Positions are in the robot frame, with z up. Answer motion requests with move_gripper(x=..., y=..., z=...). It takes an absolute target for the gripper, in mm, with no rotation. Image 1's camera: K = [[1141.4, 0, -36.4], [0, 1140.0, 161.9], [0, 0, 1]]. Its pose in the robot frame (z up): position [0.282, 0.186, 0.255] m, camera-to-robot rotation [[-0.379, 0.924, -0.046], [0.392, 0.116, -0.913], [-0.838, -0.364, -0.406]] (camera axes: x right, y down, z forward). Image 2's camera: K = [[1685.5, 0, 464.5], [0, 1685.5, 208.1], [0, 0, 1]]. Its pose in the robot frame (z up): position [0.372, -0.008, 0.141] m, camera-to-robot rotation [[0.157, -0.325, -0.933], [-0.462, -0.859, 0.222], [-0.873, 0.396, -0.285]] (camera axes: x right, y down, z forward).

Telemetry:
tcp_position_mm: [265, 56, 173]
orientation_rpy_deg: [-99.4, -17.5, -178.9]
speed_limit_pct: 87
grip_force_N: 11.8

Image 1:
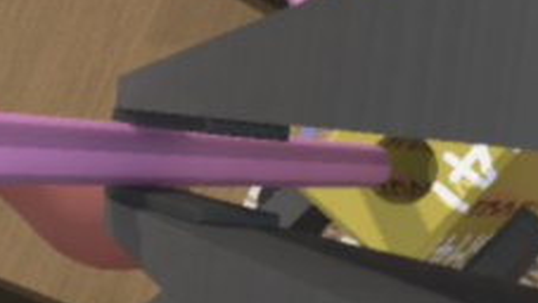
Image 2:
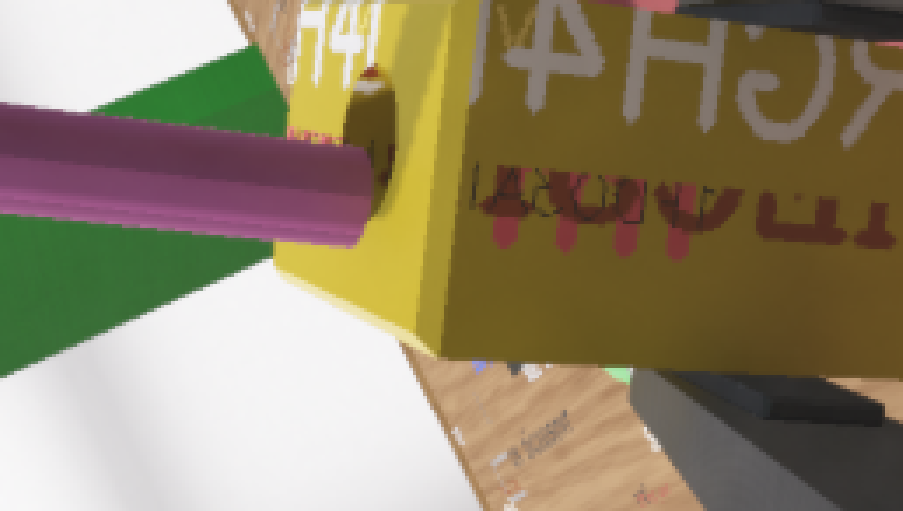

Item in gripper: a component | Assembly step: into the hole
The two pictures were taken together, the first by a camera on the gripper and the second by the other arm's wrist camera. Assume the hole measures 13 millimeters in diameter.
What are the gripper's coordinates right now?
[265, 56, 173]
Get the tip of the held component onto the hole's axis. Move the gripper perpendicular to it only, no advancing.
move_gripper(x=264, y=61, z=171)
